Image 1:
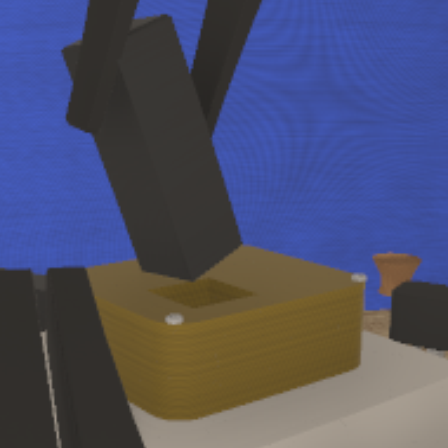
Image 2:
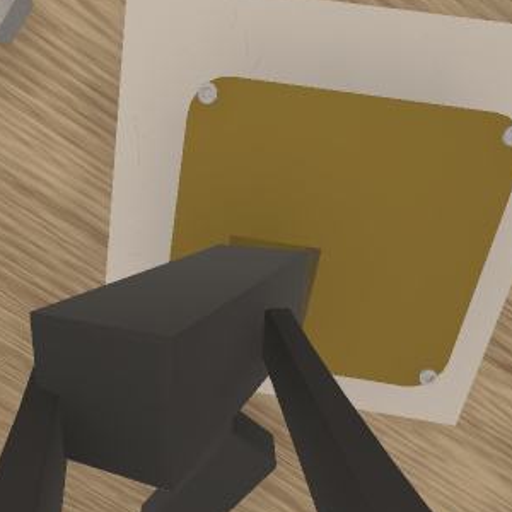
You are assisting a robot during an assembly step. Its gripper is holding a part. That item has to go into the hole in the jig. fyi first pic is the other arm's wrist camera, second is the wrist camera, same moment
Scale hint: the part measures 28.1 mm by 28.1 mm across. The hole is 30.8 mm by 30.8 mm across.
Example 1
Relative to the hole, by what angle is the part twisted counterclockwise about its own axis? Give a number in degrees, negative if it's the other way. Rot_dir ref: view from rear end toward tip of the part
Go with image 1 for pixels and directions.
7

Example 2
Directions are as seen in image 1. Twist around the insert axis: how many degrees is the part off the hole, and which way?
7°, counterclockwise

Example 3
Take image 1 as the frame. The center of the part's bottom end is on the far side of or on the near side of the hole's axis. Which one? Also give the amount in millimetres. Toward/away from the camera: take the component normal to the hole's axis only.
near side, 0.7 mm

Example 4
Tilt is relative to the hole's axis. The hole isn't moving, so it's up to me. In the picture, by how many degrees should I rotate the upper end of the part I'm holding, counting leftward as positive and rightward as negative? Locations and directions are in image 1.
-16°

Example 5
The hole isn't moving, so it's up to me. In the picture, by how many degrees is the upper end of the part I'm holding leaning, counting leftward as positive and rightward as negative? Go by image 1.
16°

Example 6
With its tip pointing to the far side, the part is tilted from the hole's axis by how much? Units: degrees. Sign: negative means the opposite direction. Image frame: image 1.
13

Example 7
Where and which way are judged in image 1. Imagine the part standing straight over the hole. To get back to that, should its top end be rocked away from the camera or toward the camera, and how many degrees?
Away from the camera, 13 degrees.
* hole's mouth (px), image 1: [201, 292]
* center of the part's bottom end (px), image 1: [192, 259]
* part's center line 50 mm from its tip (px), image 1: [151, 136]
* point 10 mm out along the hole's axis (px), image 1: [201, 266]
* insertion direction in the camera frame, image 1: [0.05, 0.96, 0.29]
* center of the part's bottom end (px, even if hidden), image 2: [260, 290]
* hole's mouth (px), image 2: [267, 285]
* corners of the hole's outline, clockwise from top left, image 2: [230, 234], [321, 248], [301, 333], [216, 319]
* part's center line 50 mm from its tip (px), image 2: [194, 335]
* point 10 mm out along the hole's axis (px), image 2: [268, 293]
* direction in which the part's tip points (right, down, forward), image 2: [0.44, -0.30, 0.85]
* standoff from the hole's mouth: 12.7 mm
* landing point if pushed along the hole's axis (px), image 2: [258, 280]
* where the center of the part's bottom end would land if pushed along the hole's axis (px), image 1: [192, 292]
